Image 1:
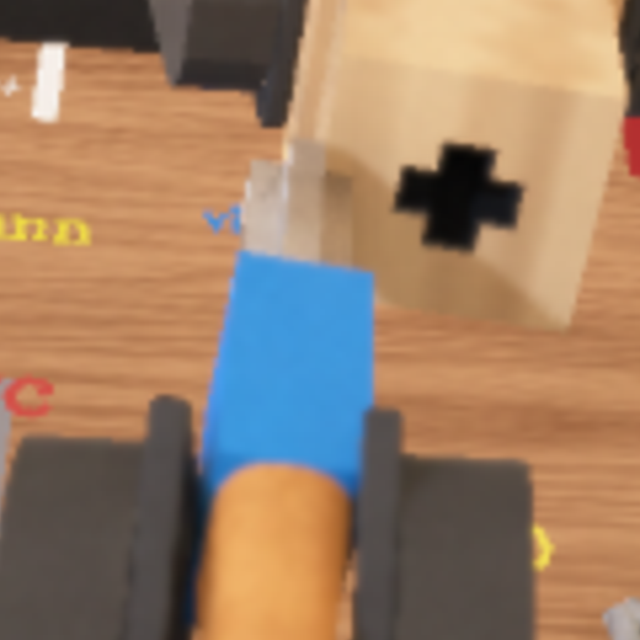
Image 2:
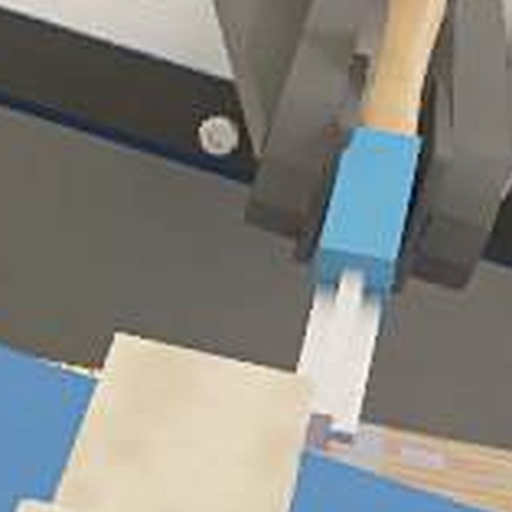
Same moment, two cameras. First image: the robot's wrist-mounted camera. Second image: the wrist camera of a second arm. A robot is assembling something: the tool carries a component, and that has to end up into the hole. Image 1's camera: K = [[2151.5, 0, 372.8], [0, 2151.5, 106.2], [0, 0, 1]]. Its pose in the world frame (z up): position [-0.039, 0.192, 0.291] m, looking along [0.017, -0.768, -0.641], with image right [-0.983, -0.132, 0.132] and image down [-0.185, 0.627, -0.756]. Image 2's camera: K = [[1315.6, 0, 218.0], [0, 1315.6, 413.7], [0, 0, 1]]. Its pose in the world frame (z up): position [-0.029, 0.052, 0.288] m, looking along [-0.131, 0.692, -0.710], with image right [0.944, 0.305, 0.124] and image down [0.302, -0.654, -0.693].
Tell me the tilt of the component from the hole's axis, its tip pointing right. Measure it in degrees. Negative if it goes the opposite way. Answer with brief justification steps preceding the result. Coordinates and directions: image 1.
Tip at (299,180)
20 mm back along its center line: (281,447)
If it were straight, that would be at (272,446)
The difference has a component of 8.6 px right
At about 25.62 px/mm, that's 8.6 / 25.62 = 0.3 mm
Its back end leans asin(0.3 / 20) = 1° that way, so its tip points left
=> -1

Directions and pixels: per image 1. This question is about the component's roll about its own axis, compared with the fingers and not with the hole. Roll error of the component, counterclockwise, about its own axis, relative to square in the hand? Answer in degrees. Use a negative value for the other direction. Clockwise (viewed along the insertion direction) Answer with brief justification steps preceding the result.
Across its tip, its midline runs from (248,172) to (350,189)
Square in the fingers, that would run from (247,178) to (351,182)
So it's rolled about 9° clockwise
=> -9

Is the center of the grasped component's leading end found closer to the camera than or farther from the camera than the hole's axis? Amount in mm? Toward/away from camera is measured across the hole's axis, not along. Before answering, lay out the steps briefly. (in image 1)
Image 1: tip at (299,180), hole at (458,198)
Image 2: tip at (319,432), hole at (210,413)
Let g be the gap along the axis, d the offset away from image 1's camera, and s the offset to the right in image 1
s ≈ -7.6 mm
In image 1 it looks -1.0 mm out along the axis: 0.52 g + 0.85 d + 0.06 s = -1.0
In image 2 it looks 1.0 mm out along the axis: 0.83 g - 0.55 d + 0.01 s = 1.0
Solving: g = 0.6 mm, d = -1.0 mm
=> closer, 1.0 mm

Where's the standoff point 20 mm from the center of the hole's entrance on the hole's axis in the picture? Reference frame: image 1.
(465,464)

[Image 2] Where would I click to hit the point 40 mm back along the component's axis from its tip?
(404,57)

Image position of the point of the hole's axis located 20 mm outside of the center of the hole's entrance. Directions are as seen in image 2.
(273,209)

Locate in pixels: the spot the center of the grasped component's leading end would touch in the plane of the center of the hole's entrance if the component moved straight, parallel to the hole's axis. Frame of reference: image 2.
(317,439)

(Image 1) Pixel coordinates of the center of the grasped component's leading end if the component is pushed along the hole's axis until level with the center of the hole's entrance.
(300,174)
